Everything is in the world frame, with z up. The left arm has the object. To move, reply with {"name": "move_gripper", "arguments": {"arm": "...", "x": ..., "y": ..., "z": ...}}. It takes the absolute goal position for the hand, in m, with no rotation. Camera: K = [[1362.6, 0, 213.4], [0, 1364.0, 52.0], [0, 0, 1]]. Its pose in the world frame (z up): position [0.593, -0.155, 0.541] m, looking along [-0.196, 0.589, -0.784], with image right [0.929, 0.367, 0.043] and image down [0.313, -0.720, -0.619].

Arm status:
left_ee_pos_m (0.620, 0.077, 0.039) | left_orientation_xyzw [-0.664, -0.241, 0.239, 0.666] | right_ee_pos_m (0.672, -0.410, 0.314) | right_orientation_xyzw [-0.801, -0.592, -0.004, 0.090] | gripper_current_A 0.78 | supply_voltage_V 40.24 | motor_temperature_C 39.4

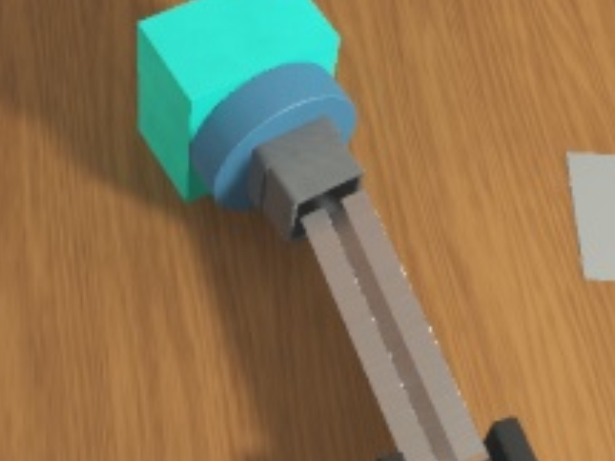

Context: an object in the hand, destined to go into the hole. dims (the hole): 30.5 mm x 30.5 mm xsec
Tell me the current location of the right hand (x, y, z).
(0.672, -0.410, 0.314)
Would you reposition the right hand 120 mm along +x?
{"name": "move_gripper", "arguments": {"arm": "right", "x": 0.792, "y": -0.410, "z": 0.314}}
